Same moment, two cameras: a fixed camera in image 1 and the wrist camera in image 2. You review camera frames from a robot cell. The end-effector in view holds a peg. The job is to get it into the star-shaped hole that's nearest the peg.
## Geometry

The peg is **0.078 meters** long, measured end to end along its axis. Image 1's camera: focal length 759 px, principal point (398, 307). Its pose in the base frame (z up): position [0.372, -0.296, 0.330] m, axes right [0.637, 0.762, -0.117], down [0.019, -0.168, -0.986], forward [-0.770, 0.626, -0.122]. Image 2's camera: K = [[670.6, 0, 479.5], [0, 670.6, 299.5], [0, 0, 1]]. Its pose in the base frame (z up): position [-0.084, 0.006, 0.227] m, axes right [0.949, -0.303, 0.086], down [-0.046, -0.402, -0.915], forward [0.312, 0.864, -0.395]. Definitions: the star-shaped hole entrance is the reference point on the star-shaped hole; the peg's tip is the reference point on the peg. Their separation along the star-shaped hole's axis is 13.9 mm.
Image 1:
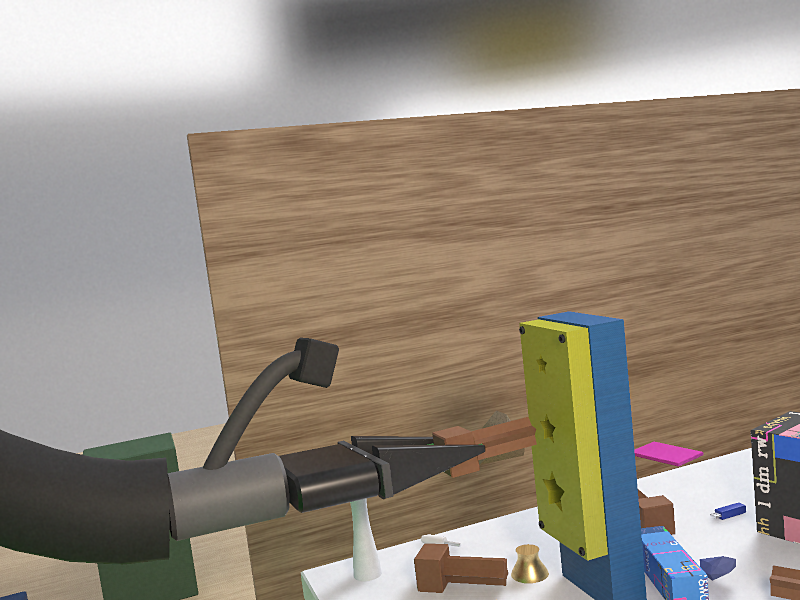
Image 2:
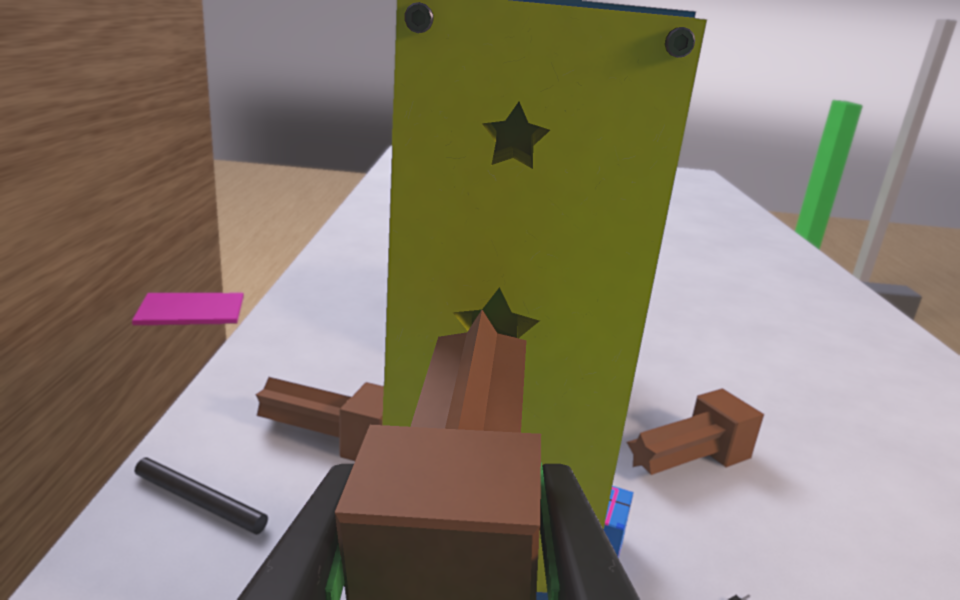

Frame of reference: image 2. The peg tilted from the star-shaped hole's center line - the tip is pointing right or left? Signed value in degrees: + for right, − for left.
+2.9
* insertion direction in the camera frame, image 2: [0.04, -0.39, 0.92]
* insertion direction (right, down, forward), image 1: [0.93, -0.15, 0.33]
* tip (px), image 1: (530, 431)
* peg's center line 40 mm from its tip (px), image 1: (485, 443)
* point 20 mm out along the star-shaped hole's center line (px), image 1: (526, 433)
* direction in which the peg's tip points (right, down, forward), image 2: [0.09, -0.43, 0.90]
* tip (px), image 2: (482, 351)
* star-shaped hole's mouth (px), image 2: (494, 329)
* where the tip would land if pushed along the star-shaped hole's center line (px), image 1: (545, 427)
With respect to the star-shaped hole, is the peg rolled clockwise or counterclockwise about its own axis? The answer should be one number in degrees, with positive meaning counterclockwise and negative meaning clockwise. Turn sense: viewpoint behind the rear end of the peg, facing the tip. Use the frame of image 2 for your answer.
+5.0
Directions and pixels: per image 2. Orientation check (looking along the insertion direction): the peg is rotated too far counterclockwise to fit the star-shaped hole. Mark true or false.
True
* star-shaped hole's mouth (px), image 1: (547, 428)
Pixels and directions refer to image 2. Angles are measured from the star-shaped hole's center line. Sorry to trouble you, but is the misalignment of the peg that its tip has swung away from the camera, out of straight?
No
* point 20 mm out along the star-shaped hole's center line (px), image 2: (493, 363)
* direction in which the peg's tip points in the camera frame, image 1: [0.94, -0.19, 0.27]
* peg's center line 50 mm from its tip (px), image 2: (459, 479)
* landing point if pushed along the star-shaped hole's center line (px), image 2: (483, 327)
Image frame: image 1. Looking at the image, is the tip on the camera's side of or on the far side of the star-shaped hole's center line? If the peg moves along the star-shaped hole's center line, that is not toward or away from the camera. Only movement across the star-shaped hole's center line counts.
far side
